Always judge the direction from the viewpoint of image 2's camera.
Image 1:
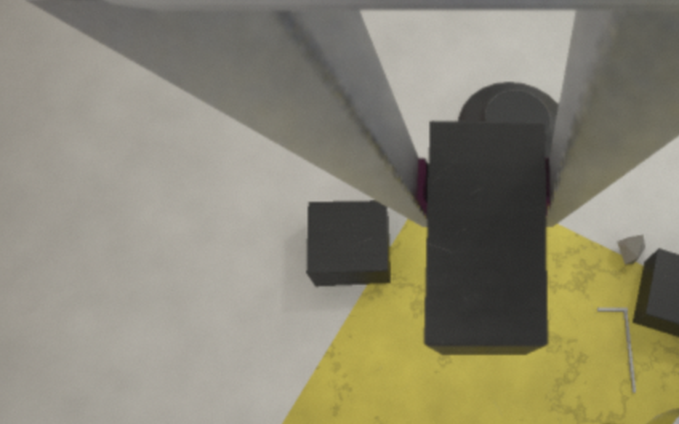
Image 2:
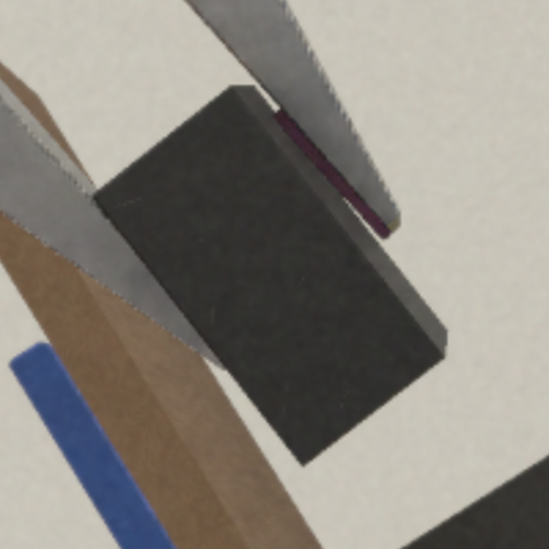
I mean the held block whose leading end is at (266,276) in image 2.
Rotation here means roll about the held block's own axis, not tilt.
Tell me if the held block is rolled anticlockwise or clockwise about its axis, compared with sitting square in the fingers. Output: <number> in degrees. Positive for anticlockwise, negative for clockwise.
-3
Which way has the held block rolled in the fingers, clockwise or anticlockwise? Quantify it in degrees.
clockwise, 3 degrees
